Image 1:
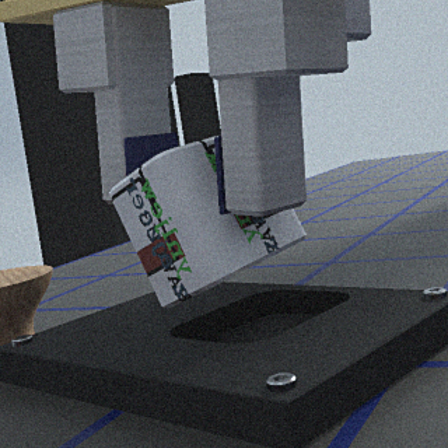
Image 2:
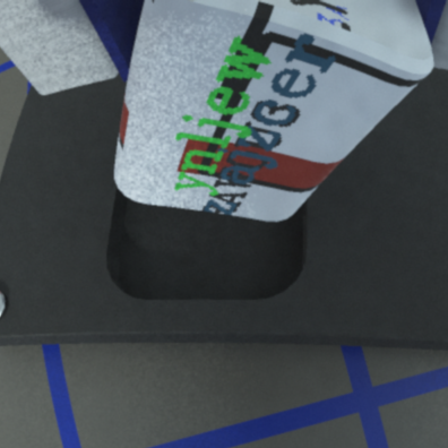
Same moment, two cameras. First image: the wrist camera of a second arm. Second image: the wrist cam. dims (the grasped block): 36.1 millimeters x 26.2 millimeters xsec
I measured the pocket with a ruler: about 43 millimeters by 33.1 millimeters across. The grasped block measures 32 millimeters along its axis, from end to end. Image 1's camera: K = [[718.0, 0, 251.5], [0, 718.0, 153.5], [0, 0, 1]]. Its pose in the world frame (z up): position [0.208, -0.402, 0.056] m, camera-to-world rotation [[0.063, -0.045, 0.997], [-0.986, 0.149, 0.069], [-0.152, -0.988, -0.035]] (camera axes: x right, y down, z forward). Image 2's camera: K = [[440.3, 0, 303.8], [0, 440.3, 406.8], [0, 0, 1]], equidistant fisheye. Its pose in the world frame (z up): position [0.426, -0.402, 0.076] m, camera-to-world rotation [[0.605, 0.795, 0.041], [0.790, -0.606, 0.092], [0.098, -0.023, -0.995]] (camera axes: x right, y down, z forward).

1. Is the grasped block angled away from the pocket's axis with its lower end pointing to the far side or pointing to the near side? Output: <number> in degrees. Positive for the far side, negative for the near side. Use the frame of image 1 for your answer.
-10
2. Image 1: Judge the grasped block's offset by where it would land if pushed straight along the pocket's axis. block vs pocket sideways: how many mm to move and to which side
4.3 mm, right
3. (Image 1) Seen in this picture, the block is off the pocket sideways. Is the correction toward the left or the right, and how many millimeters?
Toward the right, 4.3 mm
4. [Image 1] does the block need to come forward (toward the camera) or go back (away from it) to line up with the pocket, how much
back, 2.5 mm
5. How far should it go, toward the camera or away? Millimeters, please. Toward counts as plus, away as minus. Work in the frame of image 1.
-2.5 mm
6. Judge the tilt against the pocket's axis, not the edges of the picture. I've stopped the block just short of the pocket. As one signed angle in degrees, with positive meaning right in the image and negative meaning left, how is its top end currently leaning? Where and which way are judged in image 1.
-17°
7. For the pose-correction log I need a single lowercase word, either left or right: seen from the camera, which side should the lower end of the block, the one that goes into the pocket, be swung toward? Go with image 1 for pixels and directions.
left
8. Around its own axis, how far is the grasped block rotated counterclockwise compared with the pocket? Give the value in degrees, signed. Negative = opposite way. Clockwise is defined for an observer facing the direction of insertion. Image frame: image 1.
1
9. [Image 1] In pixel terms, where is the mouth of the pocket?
(261, 313)
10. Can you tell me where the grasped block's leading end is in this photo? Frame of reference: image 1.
(238, 273)
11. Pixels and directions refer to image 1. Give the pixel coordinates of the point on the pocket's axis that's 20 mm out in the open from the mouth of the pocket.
(249, 235)
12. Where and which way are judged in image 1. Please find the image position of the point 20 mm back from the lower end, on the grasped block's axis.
(203, 201)
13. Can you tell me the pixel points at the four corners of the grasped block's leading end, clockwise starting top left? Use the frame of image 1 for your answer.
(161, 311), (249, 266), (310, 236), (223, 281)
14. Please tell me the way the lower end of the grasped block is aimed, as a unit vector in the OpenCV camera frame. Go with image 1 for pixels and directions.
[0.44, 0.89, -0.13]
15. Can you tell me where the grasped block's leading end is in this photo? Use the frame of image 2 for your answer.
(215, 118)
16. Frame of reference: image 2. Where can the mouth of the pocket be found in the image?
(209, 180)
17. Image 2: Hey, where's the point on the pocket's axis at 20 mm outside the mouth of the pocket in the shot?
(196, 107)
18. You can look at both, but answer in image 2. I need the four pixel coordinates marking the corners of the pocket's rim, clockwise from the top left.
(136, 94), (308, 92), (306, 301), (101, 301)
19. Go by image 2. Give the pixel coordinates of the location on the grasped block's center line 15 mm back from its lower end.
(248, 47)
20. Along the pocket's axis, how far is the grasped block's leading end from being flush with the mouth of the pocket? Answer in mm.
11.5 mm
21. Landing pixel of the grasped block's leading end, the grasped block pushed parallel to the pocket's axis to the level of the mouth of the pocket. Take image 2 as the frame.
(220, 157)
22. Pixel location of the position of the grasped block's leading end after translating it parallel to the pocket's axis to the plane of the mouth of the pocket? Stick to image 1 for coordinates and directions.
(245, 318)
